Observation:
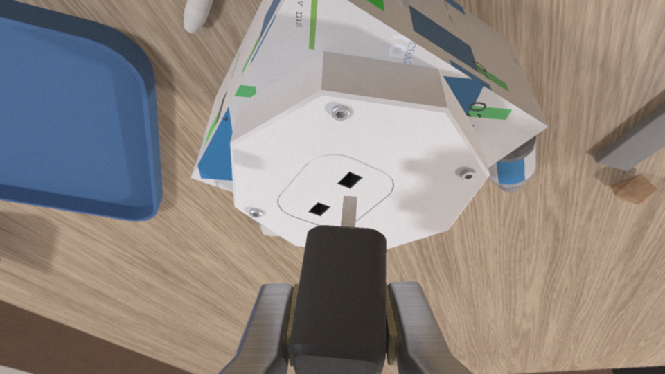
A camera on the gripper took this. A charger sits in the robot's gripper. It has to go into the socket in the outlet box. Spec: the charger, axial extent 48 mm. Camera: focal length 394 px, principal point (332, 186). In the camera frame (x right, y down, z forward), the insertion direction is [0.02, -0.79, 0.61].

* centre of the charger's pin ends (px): (349, 223)
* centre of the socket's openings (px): (333, 195)
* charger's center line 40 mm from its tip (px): (339, 351)
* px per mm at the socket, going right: 2.6
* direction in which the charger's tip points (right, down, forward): [0.09, -0.76, 0.65]
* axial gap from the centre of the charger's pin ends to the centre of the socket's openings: 20.3 mm
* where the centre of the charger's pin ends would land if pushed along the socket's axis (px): (349, 174)
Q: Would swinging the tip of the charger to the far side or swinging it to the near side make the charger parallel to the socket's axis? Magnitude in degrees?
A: near side, 3°
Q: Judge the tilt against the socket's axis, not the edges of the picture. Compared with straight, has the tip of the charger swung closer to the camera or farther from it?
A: farther
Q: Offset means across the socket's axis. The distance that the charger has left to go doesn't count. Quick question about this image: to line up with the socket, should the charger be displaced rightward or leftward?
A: It should be displaced leftward.
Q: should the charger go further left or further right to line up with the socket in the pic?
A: further left
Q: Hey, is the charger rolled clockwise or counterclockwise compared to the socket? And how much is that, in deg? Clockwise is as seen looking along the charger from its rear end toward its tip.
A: counterclockwise, 33°
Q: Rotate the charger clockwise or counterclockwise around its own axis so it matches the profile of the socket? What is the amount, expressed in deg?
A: clockwise, 33°
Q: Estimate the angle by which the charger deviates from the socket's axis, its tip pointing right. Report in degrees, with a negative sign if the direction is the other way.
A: 4
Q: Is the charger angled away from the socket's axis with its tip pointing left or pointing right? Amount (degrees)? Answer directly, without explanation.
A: right, 4°
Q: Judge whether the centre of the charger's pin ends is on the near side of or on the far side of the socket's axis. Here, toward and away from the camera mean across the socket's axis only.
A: near side
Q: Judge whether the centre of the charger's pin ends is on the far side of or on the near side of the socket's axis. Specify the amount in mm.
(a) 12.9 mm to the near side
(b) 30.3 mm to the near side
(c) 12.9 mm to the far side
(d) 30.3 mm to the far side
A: a
